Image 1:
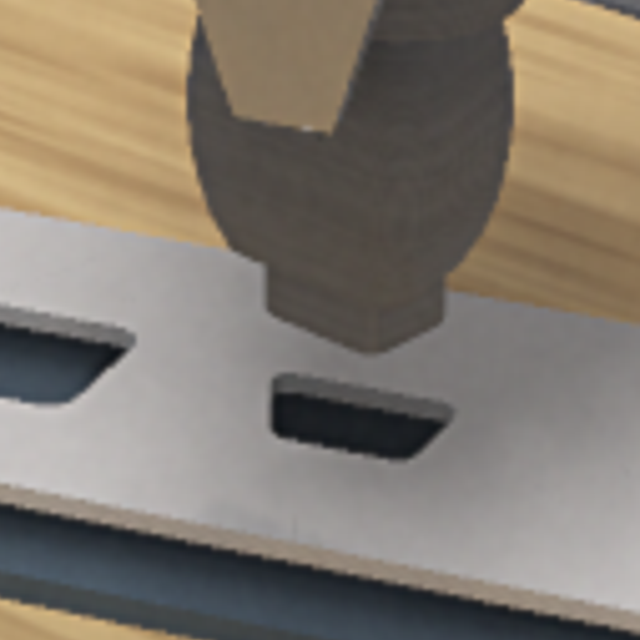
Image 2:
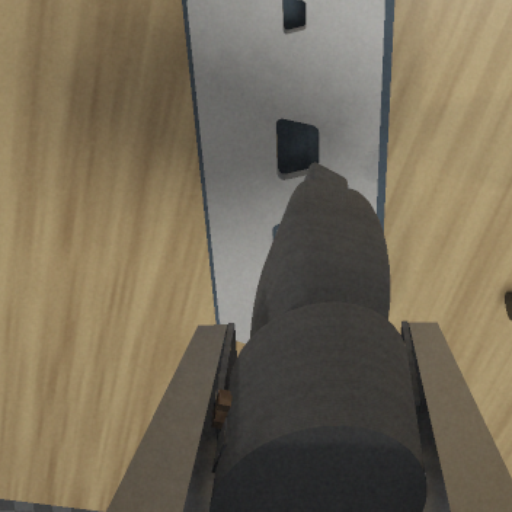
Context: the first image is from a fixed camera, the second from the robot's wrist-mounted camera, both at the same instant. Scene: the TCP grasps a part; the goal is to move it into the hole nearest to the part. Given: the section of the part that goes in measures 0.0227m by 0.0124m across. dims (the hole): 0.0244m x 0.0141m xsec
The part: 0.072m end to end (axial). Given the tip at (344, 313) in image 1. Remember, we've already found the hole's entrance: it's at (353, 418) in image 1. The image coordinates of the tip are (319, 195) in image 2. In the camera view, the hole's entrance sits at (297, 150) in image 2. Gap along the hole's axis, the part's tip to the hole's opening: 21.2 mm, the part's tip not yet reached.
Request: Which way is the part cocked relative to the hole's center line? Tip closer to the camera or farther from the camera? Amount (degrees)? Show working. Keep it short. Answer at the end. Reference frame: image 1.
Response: If it were straight, the part would be seen about 55° from end-on
It's seen about 55° from end-on
Its back end leans 55 - 55 = 0°
Final answer: 0 deg
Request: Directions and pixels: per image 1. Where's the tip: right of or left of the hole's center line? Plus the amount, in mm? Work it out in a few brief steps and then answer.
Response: Tip at (344, 313), hole at (353, 418)
Gap along the axis ≈ 21.2 mm
Pushed straight in, it lands at (340, 451)
Its miss has a component of 11.9 px left
Scale that way ≈ 7.93 px/mm
Offset = 11.9 / 7.93 = 1.5 mm
Final answer: 1.5 mm left
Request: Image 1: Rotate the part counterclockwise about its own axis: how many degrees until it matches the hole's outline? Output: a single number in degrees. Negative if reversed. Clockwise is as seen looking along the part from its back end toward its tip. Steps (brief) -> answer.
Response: Across its tip, its midline runs from (273, 283) to (416, 343)
Matched to the hole, that would run from (261, 298) to (427, 329)
So it's rolled about 19° clockwise
Final answer: 19
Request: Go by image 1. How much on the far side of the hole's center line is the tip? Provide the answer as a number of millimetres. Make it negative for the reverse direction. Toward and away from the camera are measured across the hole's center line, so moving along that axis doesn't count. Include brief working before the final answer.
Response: Image 1: tip at (344, 313), hole at (353, 418)
Image 2: tip at (319, 195), hole at (297, 150)
Let g be the gap along the axis, d the offset away from image 1's camera, and s the offset to the right in image 1
s ≈ -1.5 mm
In image 1 it looks 12.8 mm out along the axis: 0.81 g + 0.59 d = 12.8
In image 2 it looks 7.2 mm across the axis (right is positive): -0.95 d - 0.32 s = 7.2
Solving: g = 21.0 mm, d = -7.1 mm
Final answer: -7.1
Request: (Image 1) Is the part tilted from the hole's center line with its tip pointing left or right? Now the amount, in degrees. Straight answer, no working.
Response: 0 deg
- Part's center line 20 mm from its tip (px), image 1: (347, 178)
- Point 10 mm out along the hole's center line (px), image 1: (355, 354)
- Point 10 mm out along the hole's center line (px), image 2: (296, 170)
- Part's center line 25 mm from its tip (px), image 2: (318, 268)
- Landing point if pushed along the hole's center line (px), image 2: (319, 148)
